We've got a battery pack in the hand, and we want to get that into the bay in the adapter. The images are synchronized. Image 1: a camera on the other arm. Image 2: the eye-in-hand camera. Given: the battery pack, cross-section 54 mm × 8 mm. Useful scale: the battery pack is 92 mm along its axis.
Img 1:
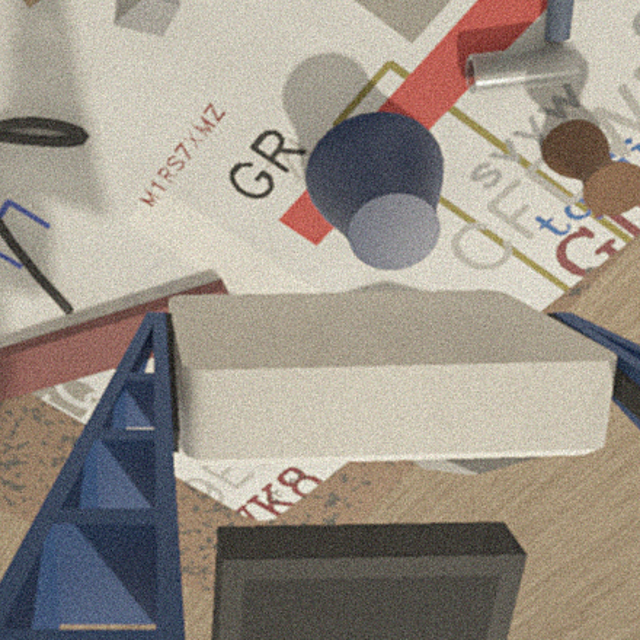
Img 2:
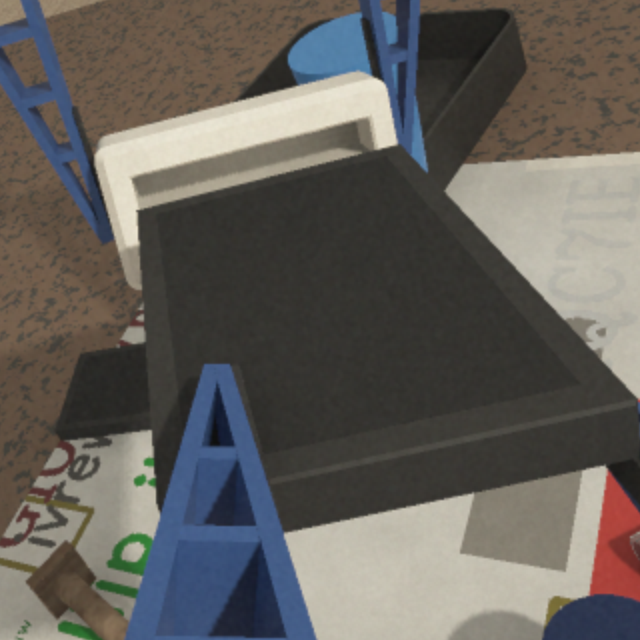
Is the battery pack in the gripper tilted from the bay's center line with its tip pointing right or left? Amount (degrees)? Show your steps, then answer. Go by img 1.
Tip at (369, 538)
20 mm back along its center line: (357, 621)
If it were straight, that would be at (362, 632)
The difference has a component of 6.6 px left
At about 5.71 px/mm, that's 6.6 / 5.71 = 1.2 mm
Its back end leans asin(1.2 / 20) = 3° that way, so its tip points right
Answer: 3° right

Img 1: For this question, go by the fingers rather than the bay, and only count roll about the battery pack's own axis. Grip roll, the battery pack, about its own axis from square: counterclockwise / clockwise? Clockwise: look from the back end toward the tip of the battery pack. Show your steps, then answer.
Across its tip, its midline runs from (222, 540) to (513, 535)
Square in the fingers, that would run from (235, 574) to (487, 506)
So it's rolled about 16° counterclockwise
Answer: counterclockwise

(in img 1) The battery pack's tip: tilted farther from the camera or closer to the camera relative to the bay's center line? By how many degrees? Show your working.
Tip at (369, 538)
20 mm back along its center line: (357, 621)
If it were straight, that would be at (362, 632)
The difference has a component of 8.7 px farther from the camera
At about 3.93 px/mm, that's 8.7 / 3.93 = 2.2 mm
Its back end leans asin(2.2 / 20) = 6° that way, so its tip points closer to the camera
Answer: 6° closer

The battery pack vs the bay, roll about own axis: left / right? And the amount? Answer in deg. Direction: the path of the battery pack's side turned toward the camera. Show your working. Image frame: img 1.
Across its tip, its midline runs from (222, 540) to (513, 535)
Matched to the bay, that would run from (223, 541) to (512, 534)
So it's rolled about 0°
Answer: 0°

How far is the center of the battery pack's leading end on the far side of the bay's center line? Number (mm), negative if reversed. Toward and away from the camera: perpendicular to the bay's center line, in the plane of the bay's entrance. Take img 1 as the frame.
1.2

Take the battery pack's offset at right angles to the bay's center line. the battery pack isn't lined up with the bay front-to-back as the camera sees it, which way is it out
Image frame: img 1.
back, away from the camera

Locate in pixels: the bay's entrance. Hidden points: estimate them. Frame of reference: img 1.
(376, 427)

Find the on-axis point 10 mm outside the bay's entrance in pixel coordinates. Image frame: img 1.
(373, 479)

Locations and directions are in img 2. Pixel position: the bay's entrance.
(253, 167)

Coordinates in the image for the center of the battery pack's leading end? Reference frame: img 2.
(269, 194)

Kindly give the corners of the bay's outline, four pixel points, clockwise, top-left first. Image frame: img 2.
(130, 178), (369, 118), (376, 155), (140, 214)

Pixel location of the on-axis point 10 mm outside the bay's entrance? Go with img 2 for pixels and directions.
(258, 176)

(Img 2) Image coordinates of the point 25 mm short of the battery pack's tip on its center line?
(291, 243)

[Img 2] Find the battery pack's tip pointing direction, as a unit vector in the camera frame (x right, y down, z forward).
[0.01, -0.37, 0.93]

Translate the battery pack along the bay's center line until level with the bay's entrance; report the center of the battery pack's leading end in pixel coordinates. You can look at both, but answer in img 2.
(255, 171)

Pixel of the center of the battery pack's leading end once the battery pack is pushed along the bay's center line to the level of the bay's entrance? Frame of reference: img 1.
(377, 424)
